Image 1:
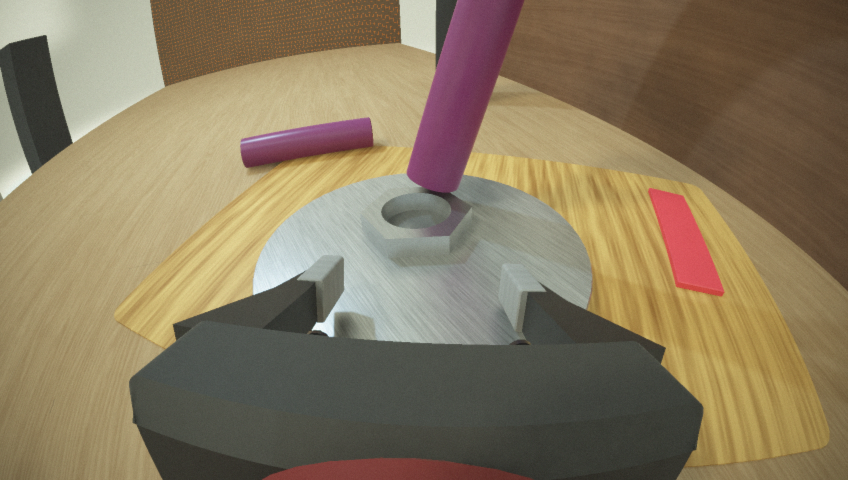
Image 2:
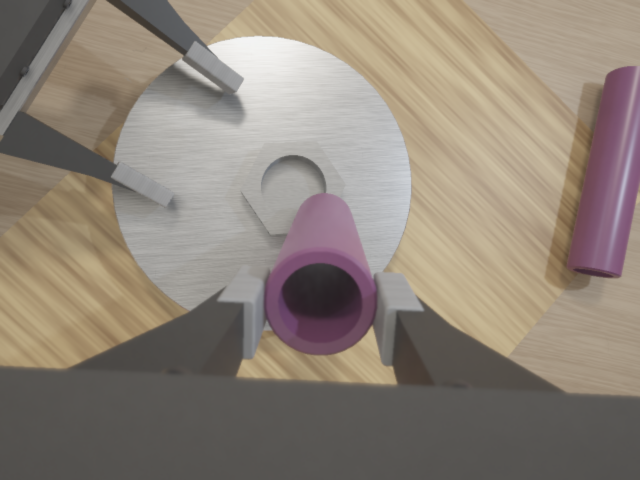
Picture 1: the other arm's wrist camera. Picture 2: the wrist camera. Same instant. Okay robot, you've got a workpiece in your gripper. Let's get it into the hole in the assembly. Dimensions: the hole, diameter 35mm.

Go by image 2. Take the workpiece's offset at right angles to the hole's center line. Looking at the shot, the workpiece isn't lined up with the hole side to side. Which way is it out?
Right
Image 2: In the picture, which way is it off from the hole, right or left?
right
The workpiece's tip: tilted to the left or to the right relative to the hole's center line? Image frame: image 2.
right
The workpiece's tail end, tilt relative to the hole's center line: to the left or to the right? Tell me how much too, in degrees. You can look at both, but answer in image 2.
left, 7°
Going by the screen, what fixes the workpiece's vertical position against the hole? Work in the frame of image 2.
Bring it higher
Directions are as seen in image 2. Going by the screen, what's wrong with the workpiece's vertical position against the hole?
It's low
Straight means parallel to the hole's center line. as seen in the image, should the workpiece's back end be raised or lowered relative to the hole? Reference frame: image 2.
it should be raised.
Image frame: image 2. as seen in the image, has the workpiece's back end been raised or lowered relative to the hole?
it's been lowered.
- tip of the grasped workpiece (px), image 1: [432, 178]
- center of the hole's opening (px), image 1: [416, 209]
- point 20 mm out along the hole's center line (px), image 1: [414, 173]
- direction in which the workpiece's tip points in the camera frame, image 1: [-0.27, 0.80, 0.54]
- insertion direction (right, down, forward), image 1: [0.03, 0.81, 0.58]
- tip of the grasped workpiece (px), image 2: [324, 221]
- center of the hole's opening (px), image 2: [293, 187]
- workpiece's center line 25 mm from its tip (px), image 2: [323, 230]
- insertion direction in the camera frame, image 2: [-0.12, 0.06, 0.99]
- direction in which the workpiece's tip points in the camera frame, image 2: [0.01, -0.21, 0.98]
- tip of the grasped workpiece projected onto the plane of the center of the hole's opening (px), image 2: [323, 222]
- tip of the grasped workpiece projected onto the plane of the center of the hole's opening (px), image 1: [432, 188]
